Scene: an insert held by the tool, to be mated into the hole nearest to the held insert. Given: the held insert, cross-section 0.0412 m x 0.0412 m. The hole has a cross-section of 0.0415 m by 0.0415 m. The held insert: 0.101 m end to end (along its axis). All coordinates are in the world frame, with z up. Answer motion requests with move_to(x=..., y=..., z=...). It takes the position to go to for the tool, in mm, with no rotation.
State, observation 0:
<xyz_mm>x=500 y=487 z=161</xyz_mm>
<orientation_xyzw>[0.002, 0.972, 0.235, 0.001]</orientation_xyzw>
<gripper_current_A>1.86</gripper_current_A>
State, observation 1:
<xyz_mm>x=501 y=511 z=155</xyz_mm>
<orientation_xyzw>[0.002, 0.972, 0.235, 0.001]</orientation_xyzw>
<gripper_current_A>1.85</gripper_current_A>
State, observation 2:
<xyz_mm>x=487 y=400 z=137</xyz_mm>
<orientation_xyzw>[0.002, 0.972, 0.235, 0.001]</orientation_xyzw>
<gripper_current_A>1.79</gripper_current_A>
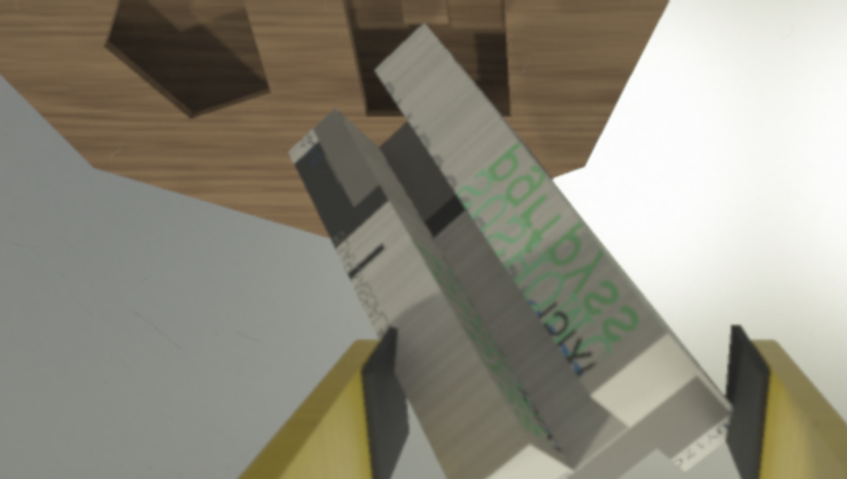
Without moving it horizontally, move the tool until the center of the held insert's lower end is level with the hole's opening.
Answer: move_to(x=487, y=400, z=96)
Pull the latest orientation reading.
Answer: [0.002, 0.972, 0.235, 0.001]
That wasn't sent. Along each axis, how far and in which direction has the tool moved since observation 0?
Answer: x=-13 y=-87 z=-24
